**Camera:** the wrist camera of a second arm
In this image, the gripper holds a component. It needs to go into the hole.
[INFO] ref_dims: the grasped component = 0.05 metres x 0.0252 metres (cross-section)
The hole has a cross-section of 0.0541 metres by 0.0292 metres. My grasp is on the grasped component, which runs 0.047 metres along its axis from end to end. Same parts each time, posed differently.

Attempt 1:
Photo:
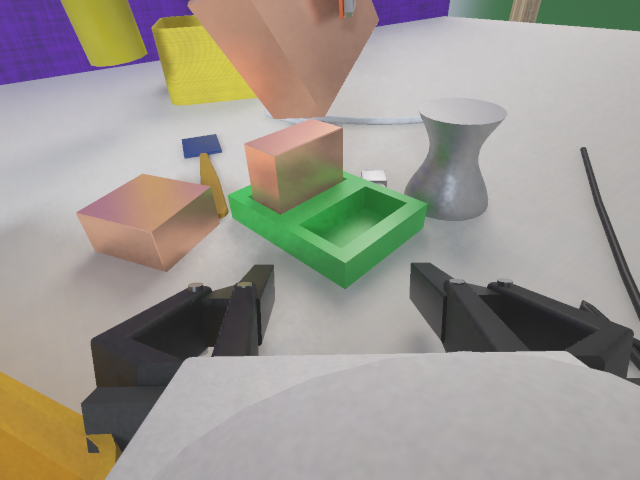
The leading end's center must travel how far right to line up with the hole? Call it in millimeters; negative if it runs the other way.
12.5
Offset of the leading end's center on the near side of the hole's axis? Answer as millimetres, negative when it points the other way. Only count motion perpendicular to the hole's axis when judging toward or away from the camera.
10.3
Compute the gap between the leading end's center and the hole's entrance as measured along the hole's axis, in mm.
72.5

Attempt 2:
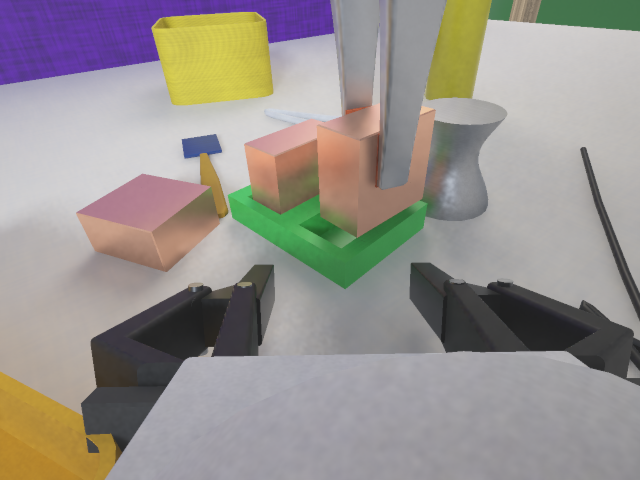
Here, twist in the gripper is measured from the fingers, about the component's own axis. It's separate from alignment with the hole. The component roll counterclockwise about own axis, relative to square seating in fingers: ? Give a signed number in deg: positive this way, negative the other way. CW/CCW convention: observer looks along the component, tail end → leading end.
22
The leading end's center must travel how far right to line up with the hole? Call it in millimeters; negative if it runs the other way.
-9.2
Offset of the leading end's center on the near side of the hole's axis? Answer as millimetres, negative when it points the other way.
1.3
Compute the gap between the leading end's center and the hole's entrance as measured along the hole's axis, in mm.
4.4

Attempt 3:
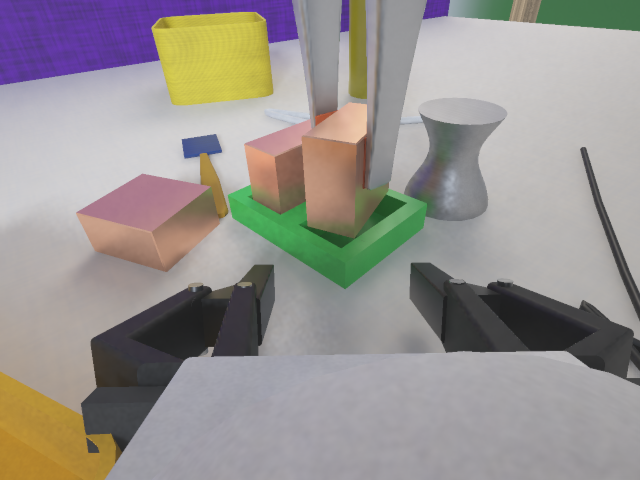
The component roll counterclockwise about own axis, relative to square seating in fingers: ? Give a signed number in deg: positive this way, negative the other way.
28
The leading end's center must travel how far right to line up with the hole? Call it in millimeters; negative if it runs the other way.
2.3
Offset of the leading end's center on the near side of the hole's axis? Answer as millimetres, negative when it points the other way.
-3.6
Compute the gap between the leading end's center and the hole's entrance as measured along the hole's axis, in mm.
1.1

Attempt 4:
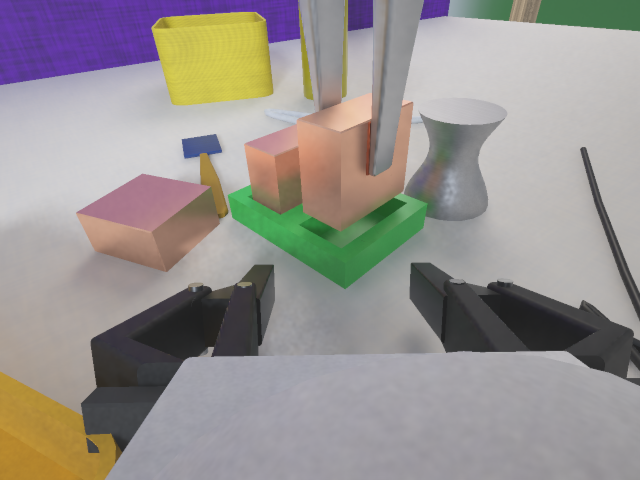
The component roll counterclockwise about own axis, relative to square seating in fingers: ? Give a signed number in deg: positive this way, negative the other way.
0
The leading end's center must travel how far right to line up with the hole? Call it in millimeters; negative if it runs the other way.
0.0
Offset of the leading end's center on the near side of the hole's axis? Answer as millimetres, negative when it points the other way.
0.0
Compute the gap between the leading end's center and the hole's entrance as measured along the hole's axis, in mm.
6.9

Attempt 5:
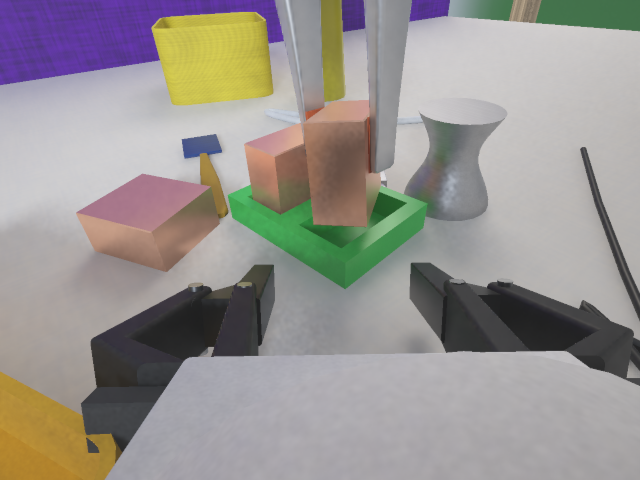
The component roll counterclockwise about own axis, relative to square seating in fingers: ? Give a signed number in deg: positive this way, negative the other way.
30
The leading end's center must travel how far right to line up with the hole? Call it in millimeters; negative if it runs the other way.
2.4
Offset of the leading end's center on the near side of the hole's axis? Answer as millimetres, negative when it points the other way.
0.9
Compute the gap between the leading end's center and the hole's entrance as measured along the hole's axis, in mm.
6.0
